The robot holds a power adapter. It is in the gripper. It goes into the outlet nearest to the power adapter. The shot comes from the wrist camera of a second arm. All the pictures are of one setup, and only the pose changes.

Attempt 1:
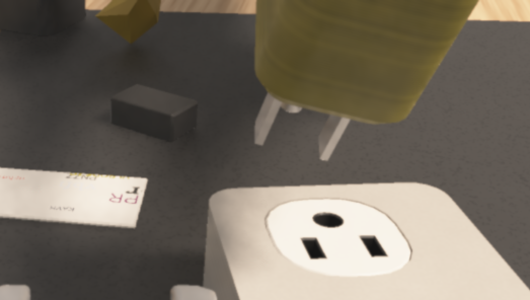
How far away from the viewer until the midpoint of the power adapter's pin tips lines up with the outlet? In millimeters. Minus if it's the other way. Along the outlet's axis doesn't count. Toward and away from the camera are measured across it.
5.5
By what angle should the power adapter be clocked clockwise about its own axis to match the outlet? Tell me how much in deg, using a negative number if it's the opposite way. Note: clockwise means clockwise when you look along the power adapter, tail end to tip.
-9
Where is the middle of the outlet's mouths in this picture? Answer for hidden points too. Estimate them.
(336, 233)
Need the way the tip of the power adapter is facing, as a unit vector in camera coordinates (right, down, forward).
[-0.18, 0.63, 0.75]

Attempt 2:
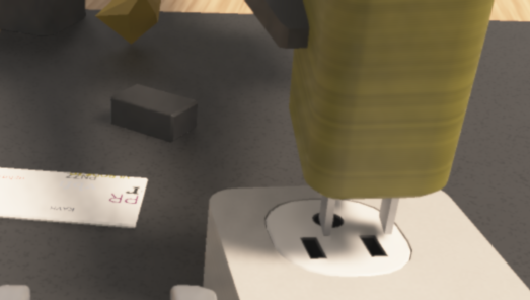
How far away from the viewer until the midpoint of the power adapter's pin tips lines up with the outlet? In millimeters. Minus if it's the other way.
-7.4
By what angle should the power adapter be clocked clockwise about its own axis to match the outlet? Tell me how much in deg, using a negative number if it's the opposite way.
-7
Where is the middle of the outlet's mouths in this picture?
(336, 233)
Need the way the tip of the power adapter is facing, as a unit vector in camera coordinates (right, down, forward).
[0.08, 0.75, 0.66]

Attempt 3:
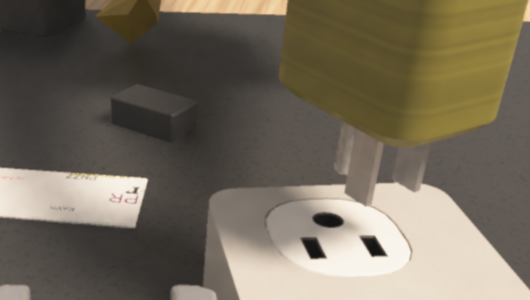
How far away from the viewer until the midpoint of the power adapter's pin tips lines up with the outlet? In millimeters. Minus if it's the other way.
-2.4
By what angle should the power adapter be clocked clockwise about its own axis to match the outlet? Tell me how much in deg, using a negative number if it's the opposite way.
23
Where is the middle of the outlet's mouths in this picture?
(336, 233)
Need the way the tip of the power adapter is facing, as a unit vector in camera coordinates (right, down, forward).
[0.01, 0.84, 0.54]
